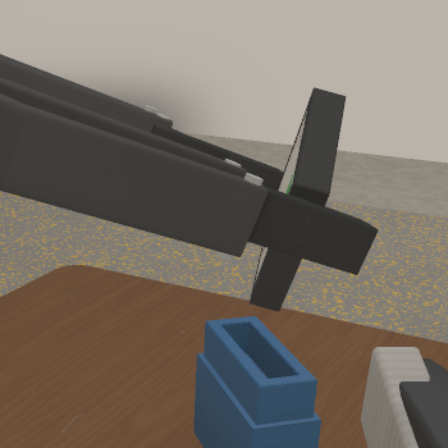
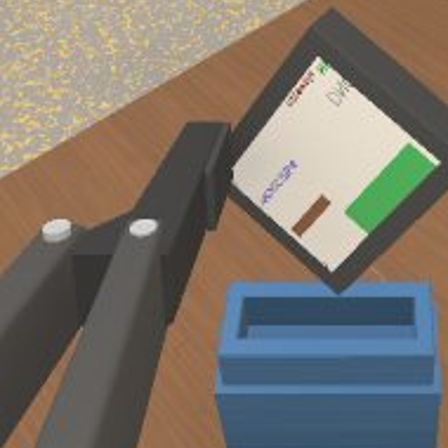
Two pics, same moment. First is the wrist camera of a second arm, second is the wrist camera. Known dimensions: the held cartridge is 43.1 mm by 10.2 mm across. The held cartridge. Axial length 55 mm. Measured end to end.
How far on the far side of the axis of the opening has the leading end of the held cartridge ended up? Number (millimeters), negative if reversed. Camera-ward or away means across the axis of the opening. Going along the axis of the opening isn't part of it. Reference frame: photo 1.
13.7

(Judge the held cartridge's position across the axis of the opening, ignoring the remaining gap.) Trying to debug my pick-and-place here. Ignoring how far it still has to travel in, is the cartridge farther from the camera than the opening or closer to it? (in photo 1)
Farther

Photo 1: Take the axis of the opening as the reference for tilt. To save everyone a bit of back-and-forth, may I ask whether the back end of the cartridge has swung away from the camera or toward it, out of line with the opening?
Toward

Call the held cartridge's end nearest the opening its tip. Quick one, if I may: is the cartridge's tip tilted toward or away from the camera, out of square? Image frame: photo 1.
Away

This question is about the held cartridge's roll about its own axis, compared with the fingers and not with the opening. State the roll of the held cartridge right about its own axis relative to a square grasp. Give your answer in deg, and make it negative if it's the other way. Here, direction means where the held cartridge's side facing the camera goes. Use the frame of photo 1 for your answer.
-27

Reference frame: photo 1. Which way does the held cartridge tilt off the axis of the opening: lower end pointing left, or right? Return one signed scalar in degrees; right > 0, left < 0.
-11

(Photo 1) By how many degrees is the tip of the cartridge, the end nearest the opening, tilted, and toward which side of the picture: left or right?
11° to the left

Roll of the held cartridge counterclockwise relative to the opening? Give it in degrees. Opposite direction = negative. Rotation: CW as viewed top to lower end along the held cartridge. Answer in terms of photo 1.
-27

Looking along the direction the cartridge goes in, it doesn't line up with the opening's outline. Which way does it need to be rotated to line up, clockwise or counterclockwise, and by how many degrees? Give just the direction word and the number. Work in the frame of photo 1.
counterclockwise 27
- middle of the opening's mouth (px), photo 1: (257,347)
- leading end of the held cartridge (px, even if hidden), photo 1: (273,260)
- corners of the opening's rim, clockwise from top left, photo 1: (220,324), (249,321), (299,374), (267,378)
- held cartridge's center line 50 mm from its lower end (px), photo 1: (316,151)
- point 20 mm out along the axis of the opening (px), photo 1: (261,293)
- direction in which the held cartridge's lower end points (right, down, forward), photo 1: [-0.15, 0.54, 0.83]
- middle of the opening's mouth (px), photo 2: (328,316)
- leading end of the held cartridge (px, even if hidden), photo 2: (279,221)
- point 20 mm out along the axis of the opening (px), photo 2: (325,269)
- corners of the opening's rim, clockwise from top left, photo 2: (243,296), (414,296), (416,338), (237,338)
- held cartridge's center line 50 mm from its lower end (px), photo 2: (387,97)
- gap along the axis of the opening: 26.9 mm
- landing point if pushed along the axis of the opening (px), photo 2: (286,286)
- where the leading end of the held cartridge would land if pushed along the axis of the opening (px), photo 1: (267,332)

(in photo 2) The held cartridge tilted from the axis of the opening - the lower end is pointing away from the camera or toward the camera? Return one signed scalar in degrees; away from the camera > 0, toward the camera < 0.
7

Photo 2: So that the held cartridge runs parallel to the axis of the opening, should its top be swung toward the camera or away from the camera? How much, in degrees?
away, 7 degrees
